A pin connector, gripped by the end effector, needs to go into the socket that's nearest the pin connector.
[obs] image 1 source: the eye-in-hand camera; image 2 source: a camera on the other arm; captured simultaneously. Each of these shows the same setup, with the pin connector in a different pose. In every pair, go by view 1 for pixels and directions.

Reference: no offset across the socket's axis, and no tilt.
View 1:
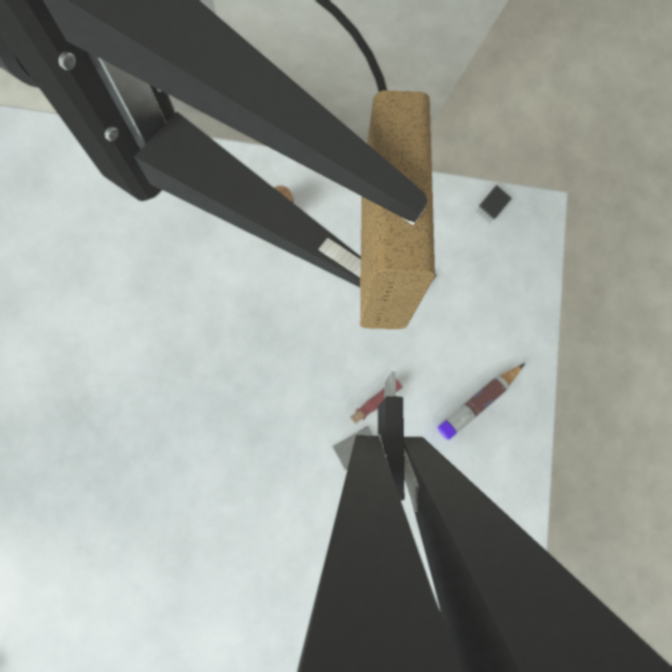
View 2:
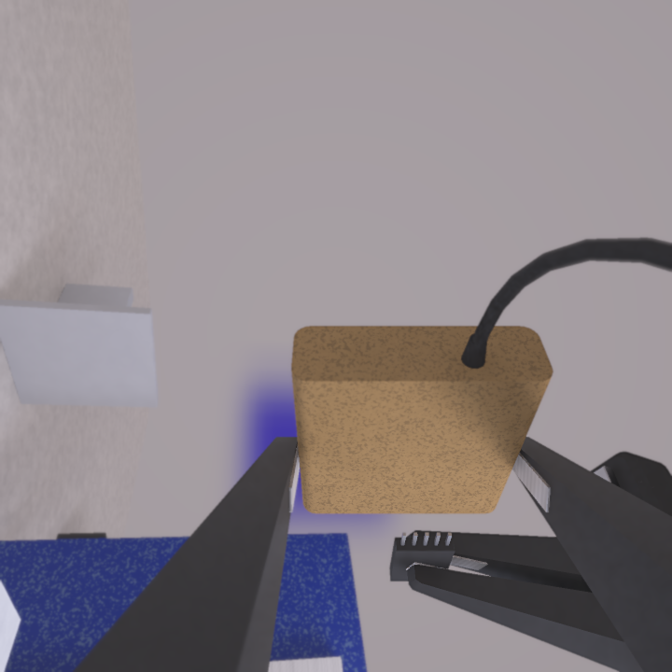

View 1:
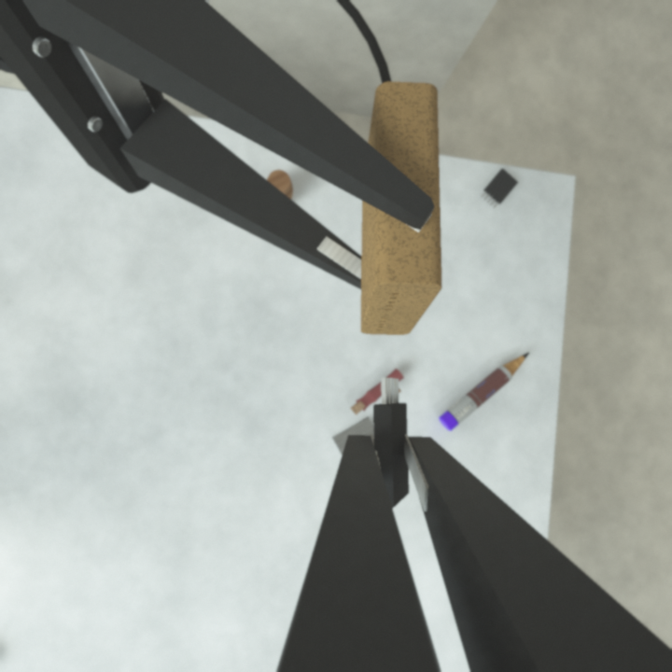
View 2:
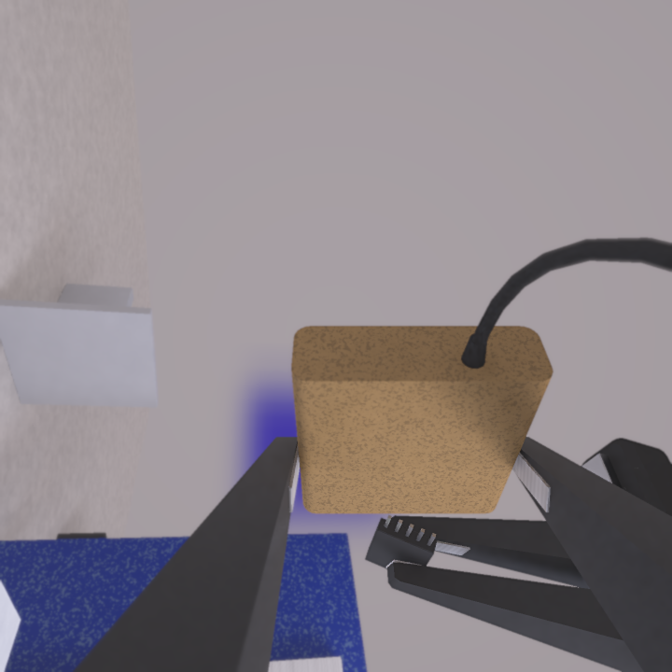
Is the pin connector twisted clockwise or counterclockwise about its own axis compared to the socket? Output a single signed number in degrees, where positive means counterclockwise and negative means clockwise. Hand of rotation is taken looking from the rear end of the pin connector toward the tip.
20.7

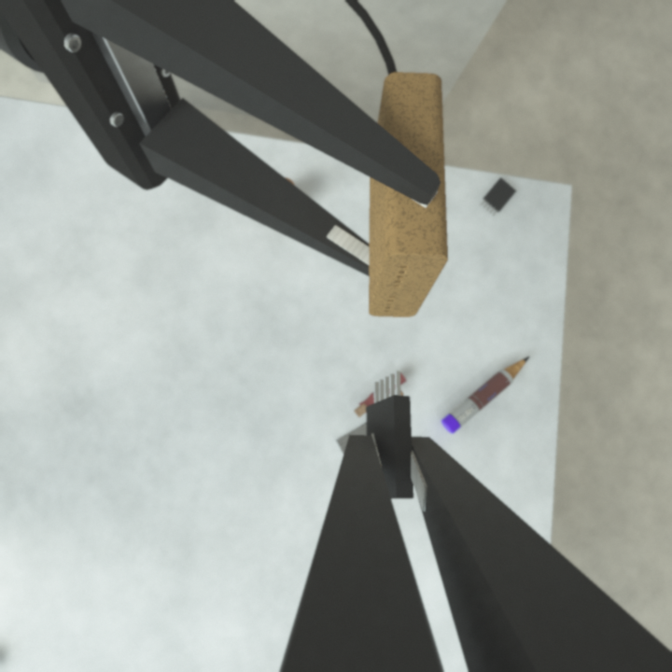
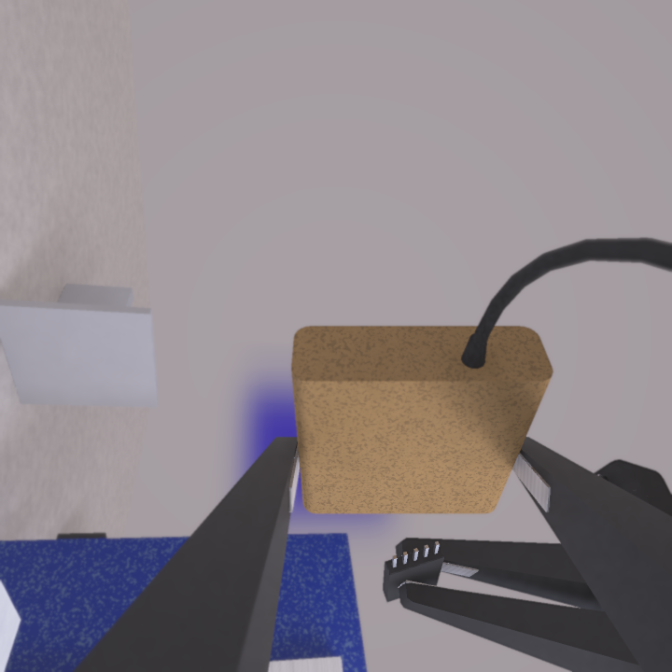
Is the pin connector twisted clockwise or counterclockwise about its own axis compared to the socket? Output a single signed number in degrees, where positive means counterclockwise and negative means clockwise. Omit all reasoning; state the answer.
-16.9

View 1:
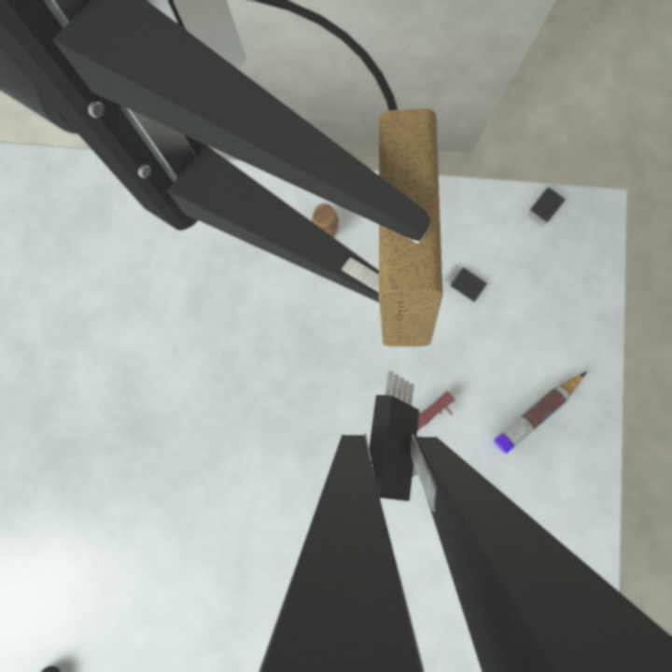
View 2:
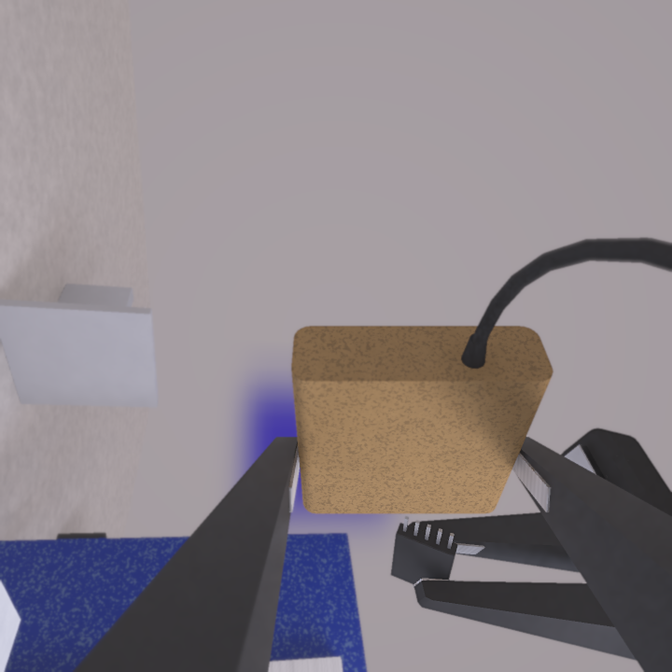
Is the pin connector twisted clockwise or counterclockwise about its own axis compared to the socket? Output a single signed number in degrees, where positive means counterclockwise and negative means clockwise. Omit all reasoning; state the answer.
24.1

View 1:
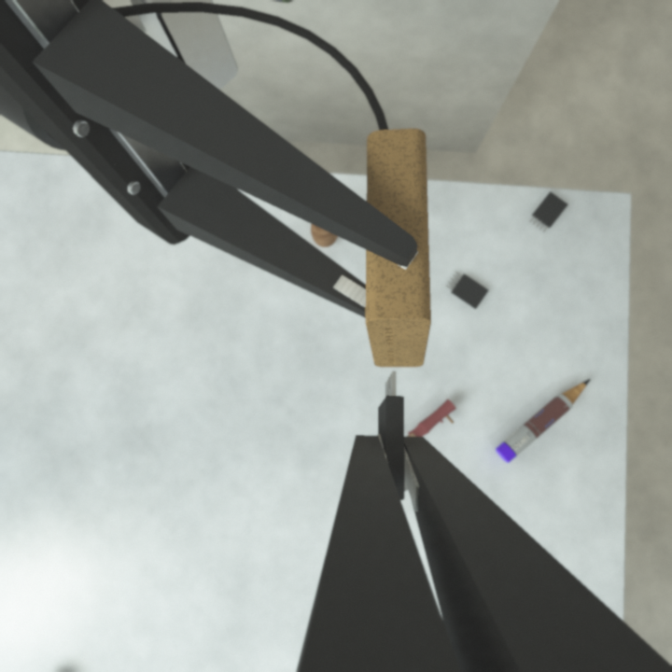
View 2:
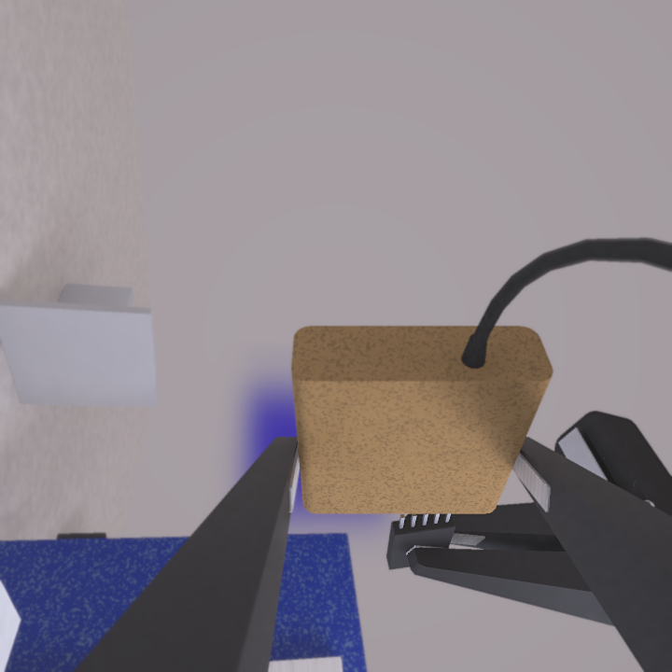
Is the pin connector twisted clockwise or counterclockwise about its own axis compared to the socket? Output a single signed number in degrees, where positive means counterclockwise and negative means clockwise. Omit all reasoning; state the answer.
-8.3

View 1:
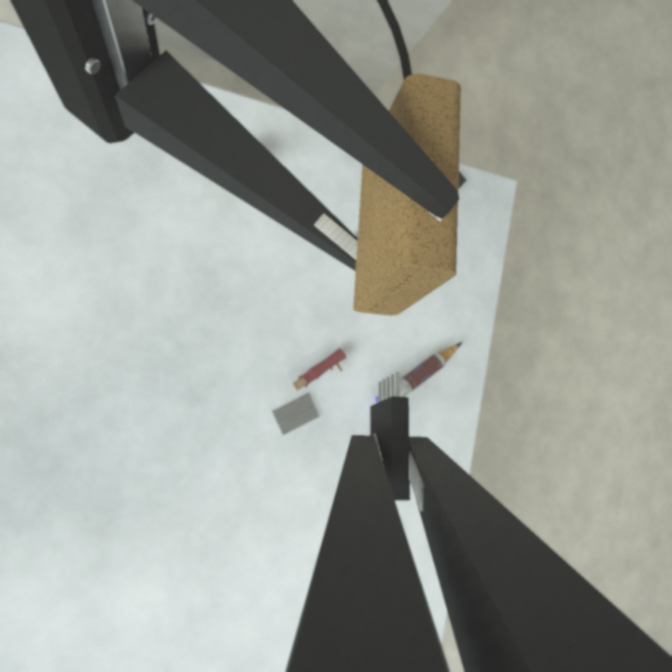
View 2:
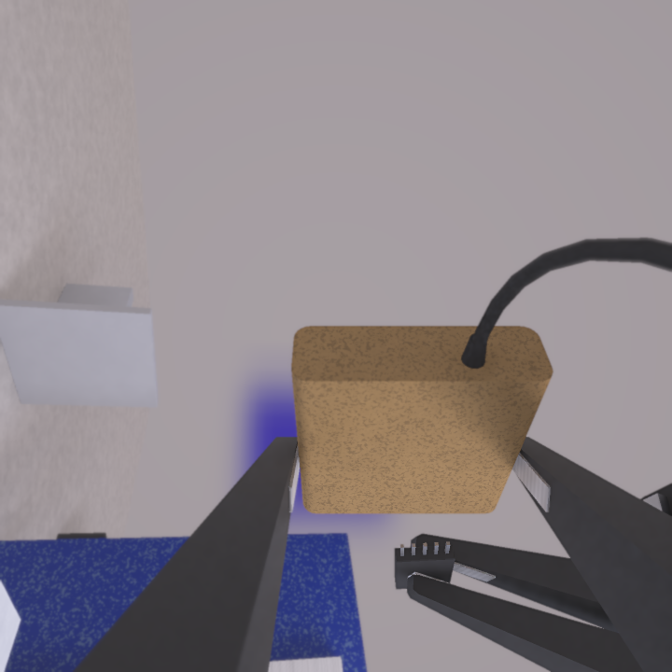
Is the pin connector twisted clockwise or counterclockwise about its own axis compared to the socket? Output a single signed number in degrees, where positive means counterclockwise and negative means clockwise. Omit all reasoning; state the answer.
-1.2
